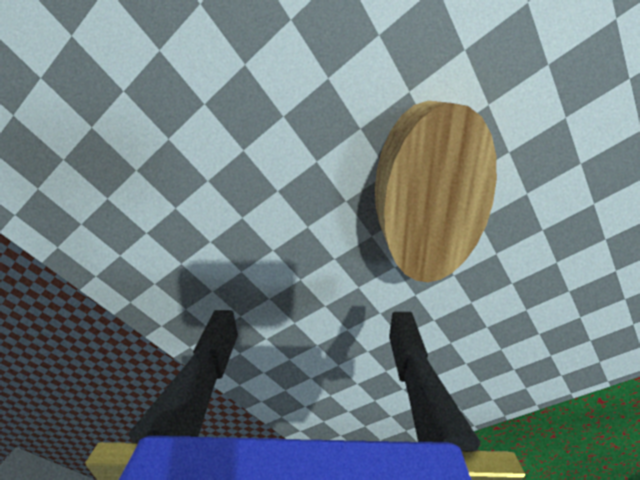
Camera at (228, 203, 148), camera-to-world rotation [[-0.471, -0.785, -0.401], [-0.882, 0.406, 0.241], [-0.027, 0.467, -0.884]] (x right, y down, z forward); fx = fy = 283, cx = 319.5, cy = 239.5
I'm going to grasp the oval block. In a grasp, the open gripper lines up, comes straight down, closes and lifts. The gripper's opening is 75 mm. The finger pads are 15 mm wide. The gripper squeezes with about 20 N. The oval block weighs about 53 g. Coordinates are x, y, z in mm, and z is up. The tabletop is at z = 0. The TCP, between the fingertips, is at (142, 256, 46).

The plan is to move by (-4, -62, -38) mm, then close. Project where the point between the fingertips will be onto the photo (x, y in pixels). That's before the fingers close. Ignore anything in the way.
(416, 241)

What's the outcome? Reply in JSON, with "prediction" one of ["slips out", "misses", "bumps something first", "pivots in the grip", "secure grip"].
{"prediction": "secure grip"}

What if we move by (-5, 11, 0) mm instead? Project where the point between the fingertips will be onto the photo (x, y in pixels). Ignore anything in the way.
(297, 337)

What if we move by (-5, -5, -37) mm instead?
(326, 282)

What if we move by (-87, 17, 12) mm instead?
(358, 448)

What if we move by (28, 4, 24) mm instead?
(264, 324)

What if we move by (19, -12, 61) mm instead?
(304, 430)

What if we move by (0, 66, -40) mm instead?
(228, 313)

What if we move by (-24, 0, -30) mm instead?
(333, 314)
